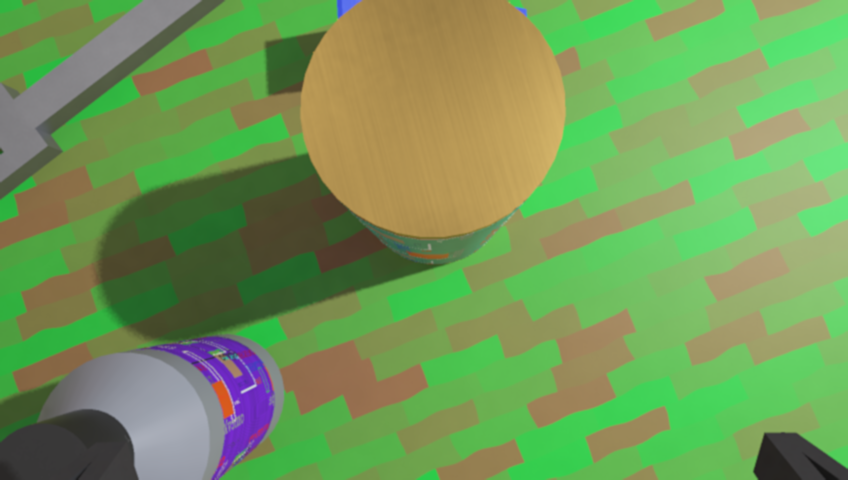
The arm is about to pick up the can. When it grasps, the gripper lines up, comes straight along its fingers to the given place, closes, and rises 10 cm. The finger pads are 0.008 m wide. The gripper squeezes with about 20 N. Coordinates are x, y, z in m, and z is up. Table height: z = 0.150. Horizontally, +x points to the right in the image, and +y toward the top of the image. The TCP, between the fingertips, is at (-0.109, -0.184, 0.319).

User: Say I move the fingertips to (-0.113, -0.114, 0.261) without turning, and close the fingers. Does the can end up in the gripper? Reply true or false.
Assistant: true

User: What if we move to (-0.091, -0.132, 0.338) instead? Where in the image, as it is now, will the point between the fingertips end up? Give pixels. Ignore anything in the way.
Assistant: (585, 76)

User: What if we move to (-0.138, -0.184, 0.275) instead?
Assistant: (316, 400)

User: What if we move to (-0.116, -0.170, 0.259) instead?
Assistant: (413, 335)

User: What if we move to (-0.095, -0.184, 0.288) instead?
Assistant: (509, 412)

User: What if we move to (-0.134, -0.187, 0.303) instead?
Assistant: (301, 449)

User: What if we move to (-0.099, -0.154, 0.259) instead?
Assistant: (479, 273)
